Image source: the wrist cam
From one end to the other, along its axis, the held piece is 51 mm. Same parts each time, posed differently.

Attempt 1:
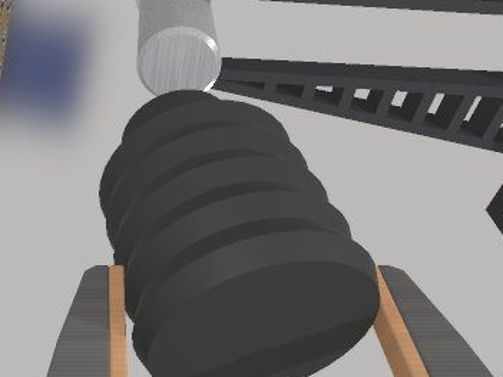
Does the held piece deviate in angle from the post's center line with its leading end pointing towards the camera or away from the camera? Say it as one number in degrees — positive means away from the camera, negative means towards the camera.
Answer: -3
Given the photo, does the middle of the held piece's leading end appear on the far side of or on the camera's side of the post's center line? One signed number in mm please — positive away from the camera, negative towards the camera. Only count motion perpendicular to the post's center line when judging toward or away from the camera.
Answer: 6.6
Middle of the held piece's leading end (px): (176, 136)
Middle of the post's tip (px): (179, 68)

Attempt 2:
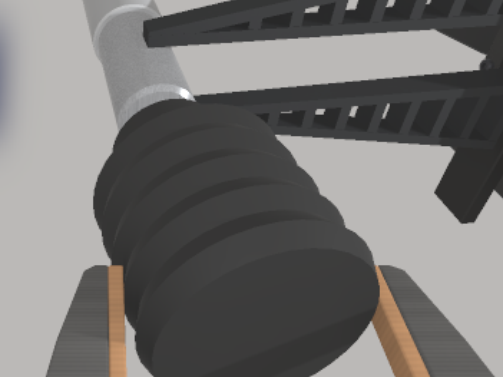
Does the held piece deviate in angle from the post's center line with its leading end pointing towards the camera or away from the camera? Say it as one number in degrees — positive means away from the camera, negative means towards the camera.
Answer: 1
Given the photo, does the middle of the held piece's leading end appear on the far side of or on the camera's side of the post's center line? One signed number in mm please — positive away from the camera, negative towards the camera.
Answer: -2.2
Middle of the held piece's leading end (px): (166, 147)
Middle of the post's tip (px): (159, 122)

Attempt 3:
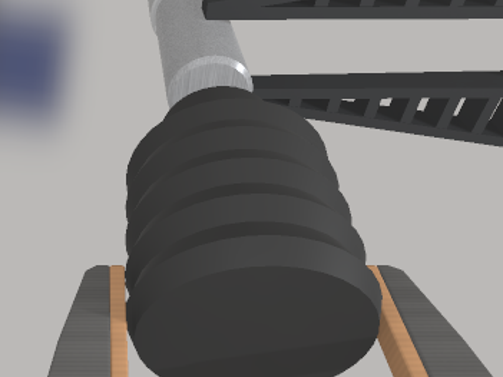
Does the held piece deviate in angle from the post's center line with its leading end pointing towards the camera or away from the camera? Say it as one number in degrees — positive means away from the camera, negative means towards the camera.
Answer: -1
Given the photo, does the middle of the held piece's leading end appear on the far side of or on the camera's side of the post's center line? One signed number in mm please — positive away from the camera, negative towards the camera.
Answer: 1.9
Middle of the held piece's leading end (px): (216, 133)
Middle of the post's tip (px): (210, 96)

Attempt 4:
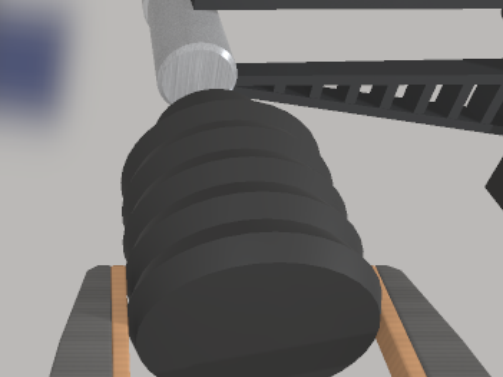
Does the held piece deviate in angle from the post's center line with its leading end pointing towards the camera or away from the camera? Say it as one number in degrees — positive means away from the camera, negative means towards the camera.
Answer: 0
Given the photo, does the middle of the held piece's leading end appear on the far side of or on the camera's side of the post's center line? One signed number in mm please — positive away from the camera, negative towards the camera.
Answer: 0.7
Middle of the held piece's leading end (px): (208, 136)
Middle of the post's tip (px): (197, 81)
